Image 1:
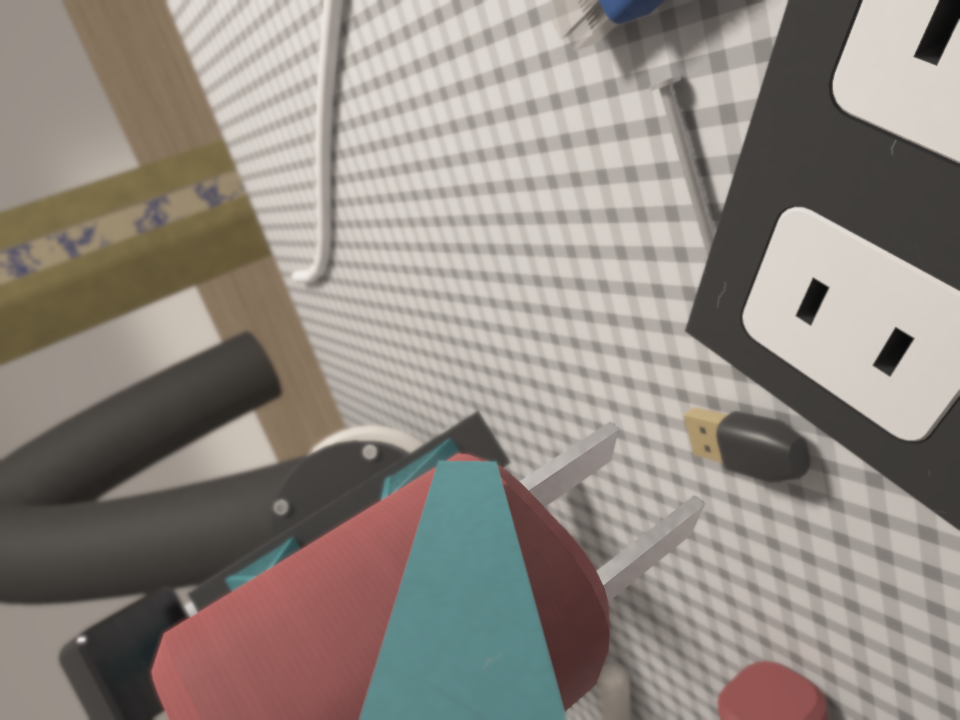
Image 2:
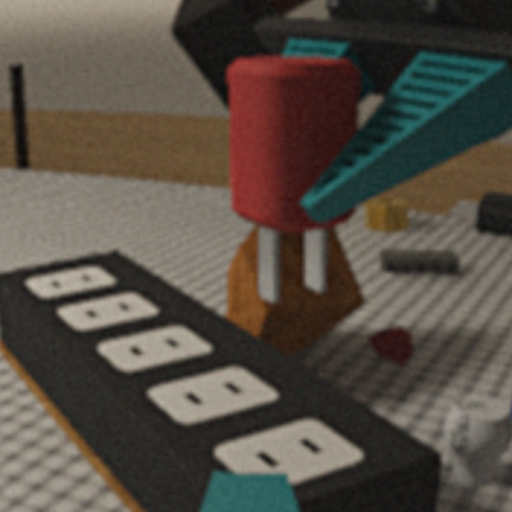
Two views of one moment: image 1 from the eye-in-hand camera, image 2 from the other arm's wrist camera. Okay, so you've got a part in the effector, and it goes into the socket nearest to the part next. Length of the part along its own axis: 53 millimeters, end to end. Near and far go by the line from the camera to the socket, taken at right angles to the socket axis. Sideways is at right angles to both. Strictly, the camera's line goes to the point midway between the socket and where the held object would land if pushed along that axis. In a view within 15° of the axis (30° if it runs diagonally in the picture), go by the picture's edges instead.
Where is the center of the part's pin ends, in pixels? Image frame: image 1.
(652, 475)

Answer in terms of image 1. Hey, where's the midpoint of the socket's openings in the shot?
(851, 326)

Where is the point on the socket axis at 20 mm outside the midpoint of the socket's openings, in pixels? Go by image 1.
(762, 391)

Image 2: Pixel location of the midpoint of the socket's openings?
(289, 452)

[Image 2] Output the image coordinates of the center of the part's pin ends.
(292, 294)

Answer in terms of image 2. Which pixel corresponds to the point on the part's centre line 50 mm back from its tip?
(294, 73)

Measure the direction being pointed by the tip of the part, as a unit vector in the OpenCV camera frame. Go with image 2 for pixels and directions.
[0.01, 0.90, 0.43]

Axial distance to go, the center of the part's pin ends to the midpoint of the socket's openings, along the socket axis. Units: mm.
41.2 mm

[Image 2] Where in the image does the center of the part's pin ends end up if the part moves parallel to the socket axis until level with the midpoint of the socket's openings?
(290, 451)

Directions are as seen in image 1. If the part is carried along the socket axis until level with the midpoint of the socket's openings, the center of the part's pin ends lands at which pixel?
(855, 326)

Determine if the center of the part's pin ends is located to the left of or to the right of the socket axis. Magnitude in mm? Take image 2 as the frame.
right, 0.3 mm

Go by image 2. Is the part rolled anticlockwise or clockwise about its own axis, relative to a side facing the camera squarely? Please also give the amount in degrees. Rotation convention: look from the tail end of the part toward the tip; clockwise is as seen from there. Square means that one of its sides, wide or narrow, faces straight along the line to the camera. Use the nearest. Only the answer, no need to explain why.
anticlockwise, 34°

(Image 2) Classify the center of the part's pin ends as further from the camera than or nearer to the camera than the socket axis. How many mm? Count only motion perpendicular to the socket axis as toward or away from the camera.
further, 0.5 mm

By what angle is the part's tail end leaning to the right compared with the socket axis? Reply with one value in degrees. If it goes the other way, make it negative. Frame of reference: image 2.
0

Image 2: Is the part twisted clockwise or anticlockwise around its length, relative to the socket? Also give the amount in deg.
0°
